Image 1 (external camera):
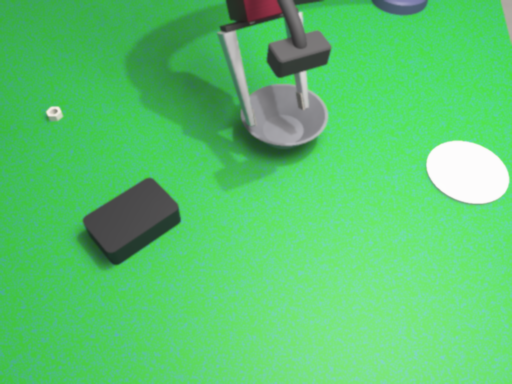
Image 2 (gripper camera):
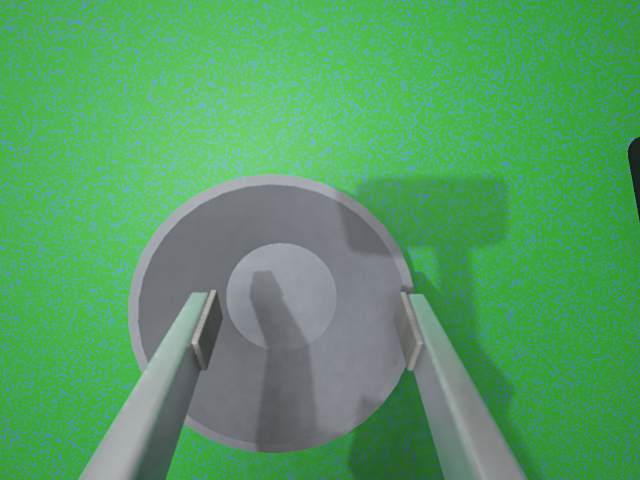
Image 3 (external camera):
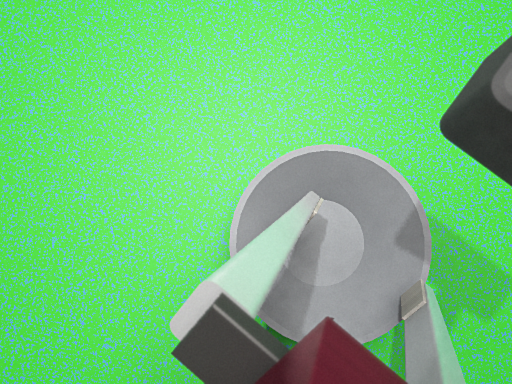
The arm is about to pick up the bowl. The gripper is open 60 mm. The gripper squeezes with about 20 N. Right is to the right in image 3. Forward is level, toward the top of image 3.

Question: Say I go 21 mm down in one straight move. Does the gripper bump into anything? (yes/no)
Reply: yes
